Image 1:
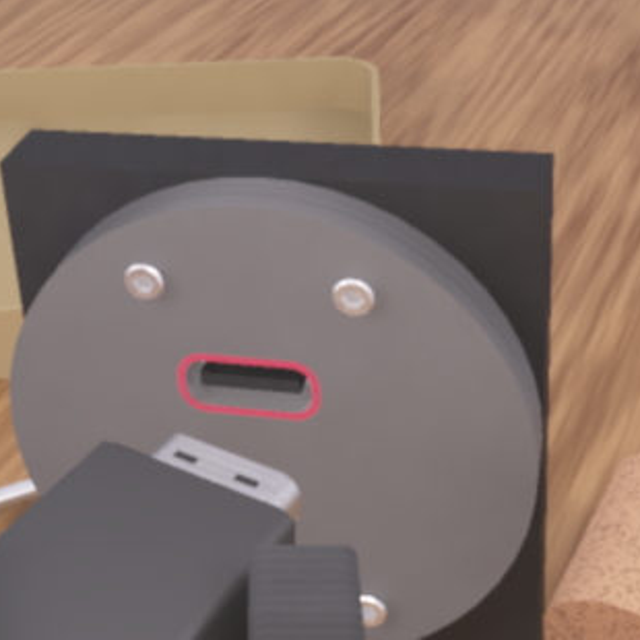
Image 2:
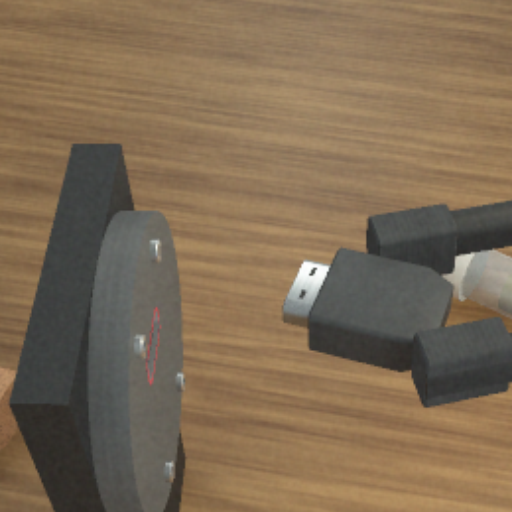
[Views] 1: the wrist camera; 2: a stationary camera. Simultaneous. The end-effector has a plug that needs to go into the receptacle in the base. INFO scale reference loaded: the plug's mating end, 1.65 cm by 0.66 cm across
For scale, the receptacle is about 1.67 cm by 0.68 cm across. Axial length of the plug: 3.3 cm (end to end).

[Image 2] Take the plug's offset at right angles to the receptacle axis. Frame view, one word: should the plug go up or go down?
down
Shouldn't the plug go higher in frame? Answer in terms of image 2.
No
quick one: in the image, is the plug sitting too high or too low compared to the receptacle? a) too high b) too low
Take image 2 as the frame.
a
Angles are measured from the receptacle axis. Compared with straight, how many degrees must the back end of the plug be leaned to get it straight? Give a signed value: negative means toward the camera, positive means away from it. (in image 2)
+11°
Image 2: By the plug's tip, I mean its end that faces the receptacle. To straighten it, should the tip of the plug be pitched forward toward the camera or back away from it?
The tip should be pitched forward toward the camera.
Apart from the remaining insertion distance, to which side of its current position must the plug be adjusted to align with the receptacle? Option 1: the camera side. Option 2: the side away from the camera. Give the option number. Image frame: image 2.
2
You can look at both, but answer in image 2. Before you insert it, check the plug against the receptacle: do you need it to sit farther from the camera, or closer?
Farther
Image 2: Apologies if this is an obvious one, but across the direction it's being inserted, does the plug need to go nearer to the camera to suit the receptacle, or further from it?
further
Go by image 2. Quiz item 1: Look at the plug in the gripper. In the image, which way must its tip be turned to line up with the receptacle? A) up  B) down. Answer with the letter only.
B
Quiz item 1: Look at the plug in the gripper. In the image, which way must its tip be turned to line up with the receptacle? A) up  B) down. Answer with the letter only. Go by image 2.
B
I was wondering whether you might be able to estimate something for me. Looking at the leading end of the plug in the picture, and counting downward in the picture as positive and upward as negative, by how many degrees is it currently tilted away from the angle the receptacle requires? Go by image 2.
-13°
